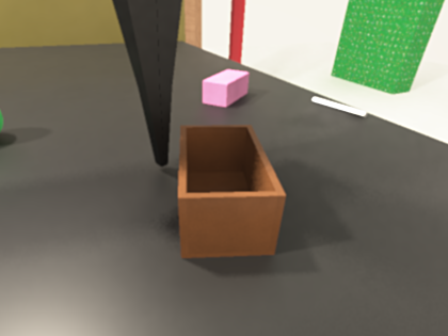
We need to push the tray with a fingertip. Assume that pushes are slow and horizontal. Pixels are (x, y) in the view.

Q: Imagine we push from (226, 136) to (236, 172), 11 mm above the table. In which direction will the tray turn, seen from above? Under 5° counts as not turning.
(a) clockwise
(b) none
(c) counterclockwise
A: a
